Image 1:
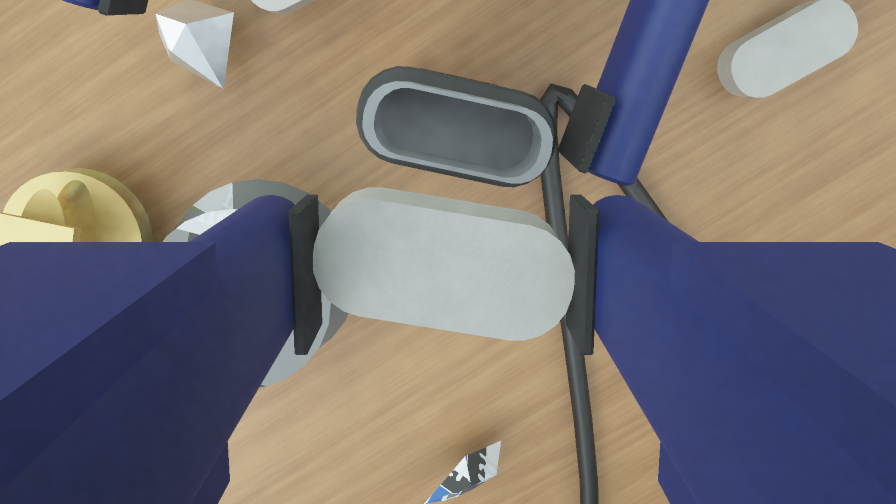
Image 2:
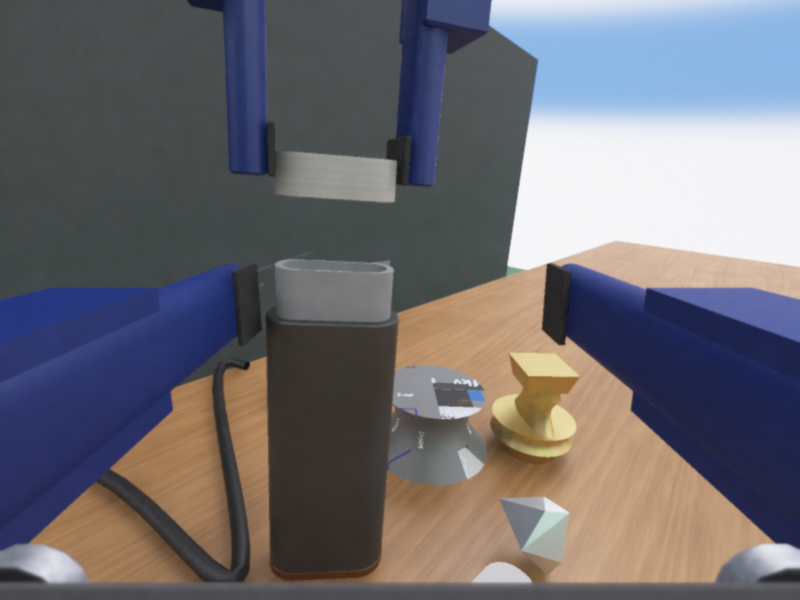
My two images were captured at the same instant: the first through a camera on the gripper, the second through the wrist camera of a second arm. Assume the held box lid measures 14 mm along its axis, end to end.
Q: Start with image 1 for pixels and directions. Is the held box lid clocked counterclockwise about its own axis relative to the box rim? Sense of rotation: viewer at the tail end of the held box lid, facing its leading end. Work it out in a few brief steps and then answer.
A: Across its leading end, its midline runs from (326, 232) to (560, 271)
Matched to the box rim, that would run from (327, 227) to (559, 276)
So it's rolled about 3° counterclockwise
Final answer: Yes
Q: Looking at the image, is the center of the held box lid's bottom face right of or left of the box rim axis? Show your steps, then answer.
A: Leading end at (444, 252), box rim at (457, 133)
Gap along the axis ≈ 20.2 mm
Pushed straight on, it lands at (444, 230)
Its miss has a component of 13.6 px left
Scale that way ≈ 5.08 px/mm
Offset = 13.6 / 5.08 = 2.7 mm
Final answer: Left
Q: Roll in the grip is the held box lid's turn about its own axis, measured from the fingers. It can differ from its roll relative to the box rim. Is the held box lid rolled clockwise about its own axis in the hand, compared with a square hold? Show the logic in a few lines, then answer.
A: Across its leading end, its midline runs from (326, 232) to (560, 271)
Square in the fingers, that would run from (325, 252) to (562, 252)
So it's rolled about 10° clockwise
Final answer: Yes
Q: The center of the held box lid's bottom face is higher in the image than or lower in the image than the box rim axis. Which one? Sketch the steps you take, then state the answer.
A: Leading end at (444, 252), box rim at (457, 133)
Gap along the axis ≈ 20.2 mm
Pushed straight on, it lands at (444, 230)
Its miss has a component of 96.7 px down in the image
Scale that way ≈ 5.06 px/mm
Offset = 96.7 / 5.06 = 19.1 mm
Final answer: Lower
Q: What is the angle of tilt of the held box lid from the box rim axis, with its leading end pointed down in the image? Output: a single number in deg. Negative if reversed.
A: 0
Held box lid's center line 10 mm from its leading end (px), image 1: (444, 265)
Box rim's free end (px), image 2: (335, 266)
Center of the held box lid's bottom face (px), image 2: (335, 197)
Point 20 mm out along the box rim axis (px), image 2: (337, 202)
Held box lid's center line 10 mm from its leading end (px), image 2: (336, 168)
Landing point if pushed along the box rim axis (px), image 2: (334, 254)
